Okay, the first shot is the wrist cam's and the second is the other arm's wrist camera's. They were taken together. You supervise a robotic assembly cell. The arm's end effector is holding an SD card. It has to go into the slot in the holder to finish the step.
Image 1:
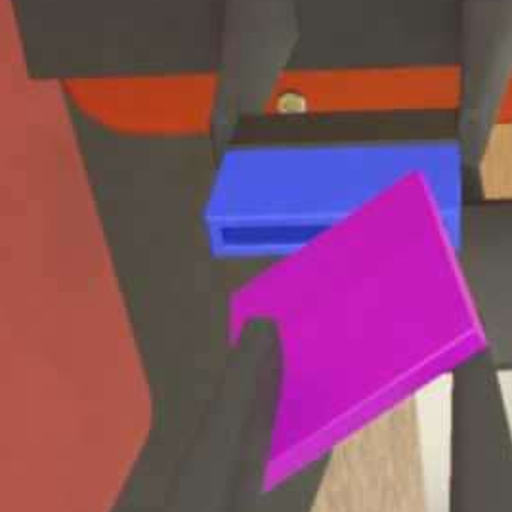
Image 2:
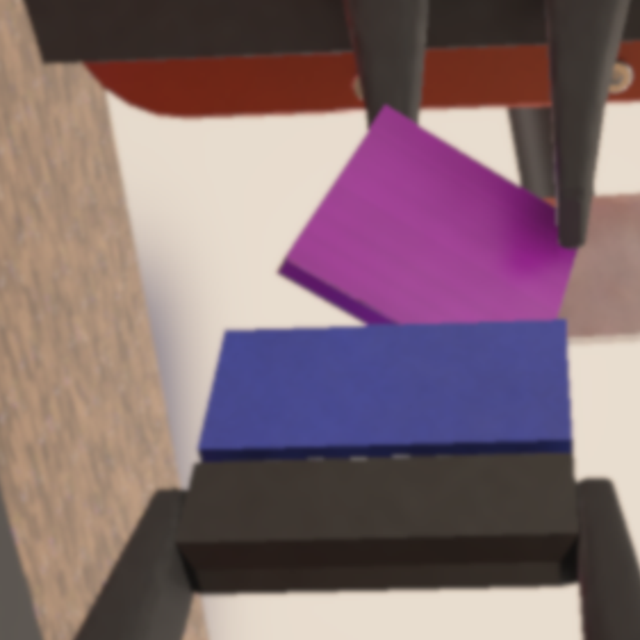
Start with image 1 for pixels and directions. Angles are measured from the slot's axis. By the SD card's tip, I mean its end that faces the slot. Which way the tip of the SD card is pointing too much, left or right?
It points too much to the left.
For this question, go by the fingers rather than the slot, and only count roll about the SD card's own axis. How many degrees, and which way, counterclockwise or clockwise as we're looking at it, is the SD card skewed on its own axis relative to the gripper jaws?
31 degrees counterclockwise
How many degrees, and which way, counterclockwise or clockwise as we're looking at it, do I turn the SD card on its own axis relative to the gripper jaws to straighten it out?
31 degrees clockwise
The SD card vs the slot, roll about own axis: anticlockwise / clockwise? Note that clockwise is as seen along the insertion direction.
Anticlockwise
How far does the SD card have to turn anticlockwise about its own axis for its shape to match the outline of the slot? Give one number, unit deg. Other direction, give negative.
-31
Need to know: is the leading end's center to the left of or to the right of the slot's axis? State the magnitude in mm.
0.3 mm left
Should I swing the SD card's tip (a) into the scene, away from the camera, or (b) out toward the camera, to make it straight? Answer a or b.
b
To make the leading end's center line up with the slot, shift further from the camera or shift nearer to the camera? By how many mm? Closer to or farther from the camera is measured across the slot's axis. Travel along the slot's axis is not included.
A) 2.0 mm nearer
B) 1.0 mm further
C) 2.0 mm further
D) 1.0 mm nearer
C
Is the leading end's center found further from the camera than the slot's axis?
No
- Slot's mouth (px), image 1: x=332, y=235
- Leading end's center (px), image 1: x=328, y=238
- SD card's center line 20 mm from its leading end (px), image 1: x=345, y=339
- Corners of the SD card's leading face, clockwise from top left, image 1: x=231, y=294, x=416, y=167, x=427, y=181, x=244, y=308
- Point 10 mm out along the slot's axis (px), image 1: x=322, y=293
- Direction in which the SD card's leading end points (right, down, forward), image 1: [-0.16, -0.46, 0.88]
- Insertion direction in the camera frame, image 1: [0.02, -0.59, 0.81]
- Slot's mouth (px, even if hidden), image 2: x=397, y=346
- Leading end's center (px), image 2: x=404, y=337
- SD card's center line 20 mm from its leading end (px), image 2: x=456, y=226
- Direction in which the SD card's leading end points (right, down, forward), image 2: [-0.20, 0.57, -0.80]
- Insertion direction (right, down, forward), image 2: [-0.01, 0.69, -0.73]
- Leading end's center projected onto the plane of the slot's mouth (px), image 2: x=402, y=365
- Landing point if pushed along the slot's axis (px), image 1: x=332, y=220
